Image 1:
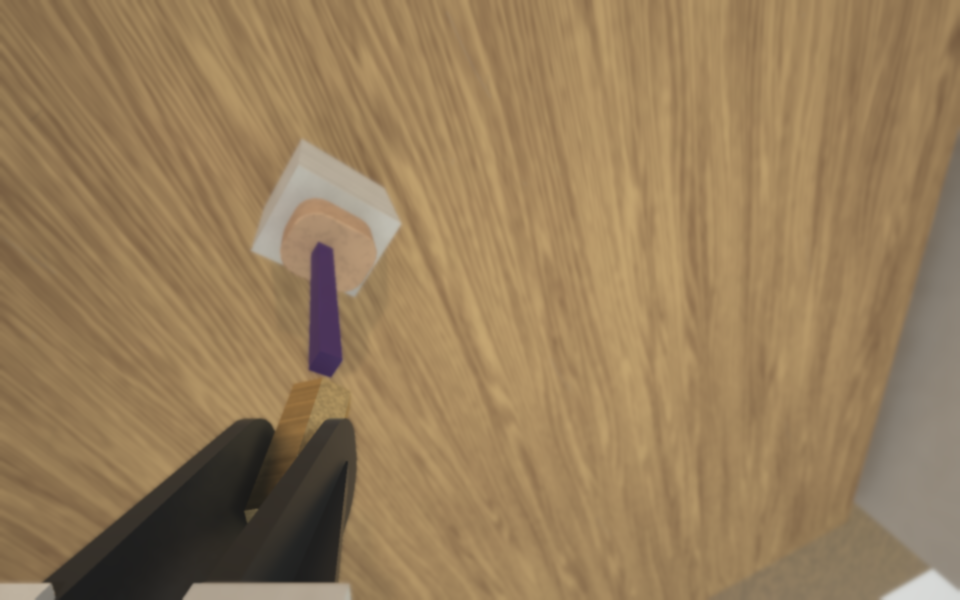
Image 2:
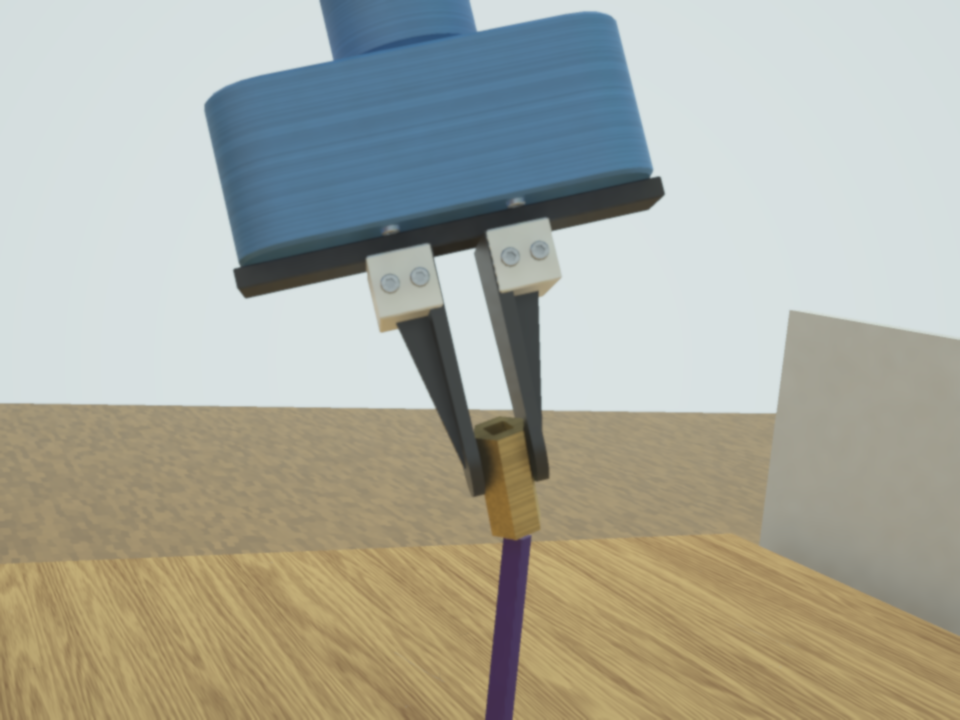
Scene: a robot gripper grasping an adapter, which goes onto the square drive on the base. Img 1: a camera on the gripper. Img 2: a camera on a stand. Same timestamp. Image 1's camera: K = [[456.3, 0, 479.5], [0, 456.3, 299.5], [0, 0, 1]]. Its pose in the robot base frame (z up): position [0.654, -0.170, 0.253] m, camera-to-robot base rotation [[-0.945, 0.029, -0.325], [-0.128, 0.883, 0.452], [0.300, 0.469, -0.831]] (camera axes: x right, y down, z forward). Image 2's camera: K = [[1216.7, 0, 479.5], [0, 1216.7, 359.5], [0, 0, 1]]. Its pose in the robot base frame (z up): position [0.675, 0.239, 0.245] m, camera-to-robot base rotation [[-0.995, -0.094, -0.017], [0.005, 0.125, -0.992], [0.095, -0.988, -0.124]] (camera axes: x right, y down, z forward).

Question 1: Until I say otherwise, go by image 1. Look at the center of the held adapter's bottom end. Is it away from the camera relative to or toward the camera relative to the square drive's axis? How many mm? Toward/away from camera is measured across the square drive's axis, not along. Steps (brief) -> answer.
Image 1: leading end at [322, 396], square drive at [325, 364]
Image 2: leading end at [516, 526], square drive at [517, 535]
Let g be the gap along the axis, d the offset away from image 1's camera, and s the offset to the right in image 1
s ≈ -0.9 mm
In image 1 it looks 7.7 mm out along the axis: 0.58 g + 0.81 d = 7.7
In image 2 it looks 2.4 mm out along the axis: 0.97 g - 0.26 d + 0.02 s = 2.4
Solving: g = 4.2 mm, d = 6.5 mm
=> away, 6.5 mm
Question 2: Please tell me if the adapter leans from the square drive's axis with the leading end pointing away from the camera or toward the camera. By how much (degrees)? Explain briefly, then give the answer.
Leading end at [322, 396]
10 mm back along its center line: [311, 431]
If it were straight, that would be at [323, 424]
The difference has a component of 7.9 px away from the camera
At about 3.28 px/mm, that's 7.9 / 3.28 = 2.4 mm
Its rear end leans asin(2.4 / 10) = 14° that way, so its leading end points toward the camera
=> toward, 14 deg
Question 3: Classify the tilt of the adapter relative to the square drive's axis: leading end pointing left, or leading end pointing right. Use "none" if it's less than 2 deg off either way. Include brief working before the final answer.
Leading end at [322, 396]
10 mm back along its center line: [311, 431]
If it were straight, that would be at [323, 424]
The difference has a component of 12.1 px left
At about 4.62 px/mm, that's 12.1 / 4.62 = 2.6 mm
Its rear end leans asin(2.6 / 10) = 15° that way, so its leading end points right
=> right
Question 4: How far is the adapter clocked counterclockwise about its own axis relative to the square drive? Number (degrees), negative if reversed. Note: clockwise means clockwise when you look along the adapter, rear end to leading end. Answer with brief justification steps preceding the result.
Across its leading end, its midline runs from [296, 401] to [349, 391]
Matched to the square drive, that would run from [310, 410] to [336, 381]
So it's rolled about 35° clockwise
=> -35
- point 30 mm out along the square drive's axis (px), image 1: [328, 454]
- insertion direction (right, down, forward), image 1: [-0.30, -0.47, 0.83]
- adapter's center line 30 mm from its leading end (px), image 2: [498, 430]
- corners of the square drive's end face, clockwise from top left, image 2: [502, 535], [512, 530], [532, 535], [522, 539]
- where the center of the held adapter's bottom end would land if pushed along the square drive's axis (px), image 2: [515, 541]
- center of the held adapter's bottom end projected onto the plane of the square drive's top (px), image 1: [322, 385]
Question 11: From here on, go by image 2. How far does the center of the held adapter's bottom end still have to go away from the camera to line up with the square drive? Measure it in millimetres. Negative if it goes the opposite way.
6.5
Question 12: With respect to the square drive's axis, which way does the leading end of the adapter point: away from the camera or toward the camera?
away
